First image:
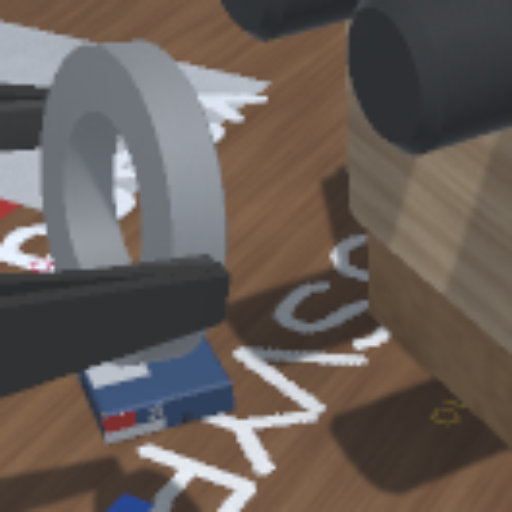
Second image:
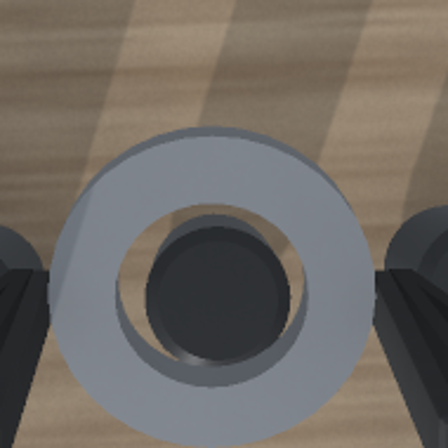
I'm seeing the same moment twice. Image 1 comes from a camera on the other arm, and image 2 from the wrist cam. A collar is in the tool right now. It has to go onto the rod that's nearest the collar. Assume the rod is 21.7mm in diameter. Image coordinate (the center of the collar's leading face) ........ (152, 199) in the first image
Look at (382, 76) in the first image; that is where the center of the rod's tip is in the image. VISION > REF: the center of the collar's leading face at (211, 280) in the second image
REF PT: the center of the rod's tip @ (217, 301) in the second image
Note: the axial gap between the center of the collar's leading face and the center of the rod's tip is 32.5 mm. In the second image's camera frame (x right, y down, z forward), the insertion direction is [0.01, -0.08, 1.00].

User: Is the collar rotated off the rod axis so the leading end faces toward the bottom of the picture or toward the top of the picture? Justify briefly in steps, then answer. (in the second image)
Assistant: Leading end at (211, 280)
10 mm back along its center line: (212, 307)
If it were straight, that would be at (212, 290)
The difference has a component of 16.7 px toward the bottom of the picture
At about 8.83 px/mm, that's 16.7 / 8.83 = 1.9 mm
Its rear end leans asin(1.9 / 10) = 11° that way, so its leading end points toward the top of the picture
Final answer: Up

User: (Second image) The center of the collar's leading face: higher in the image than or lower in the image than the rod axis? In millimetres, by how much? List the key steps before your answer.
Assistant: Leading end at (211, 280), rod at (217, 301)
Gap along the axis ≈ 32.5 mm
Pushed straight on, it lands at (208, 254)
Its miss has a component of 46.6 px toward the top of the picture
Scale that way ≈ 6.77 px/mm
Offset = 46.6 / 6.77 = 6.9 mm
Final answer: 6.9 mm higher
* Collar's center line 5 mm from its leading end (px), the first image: (113, 204)
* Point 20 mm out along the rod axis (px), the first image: (239, 117)
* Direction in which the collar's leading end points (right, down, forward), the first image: [0.86, -0.10, 0.51]
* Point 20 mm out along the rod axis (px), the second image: (220, 321)
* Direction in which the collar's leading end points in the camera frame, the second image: [0.01, -0.27, 0.96]
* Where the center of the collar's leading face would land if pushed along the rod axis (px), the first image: (387, 128)
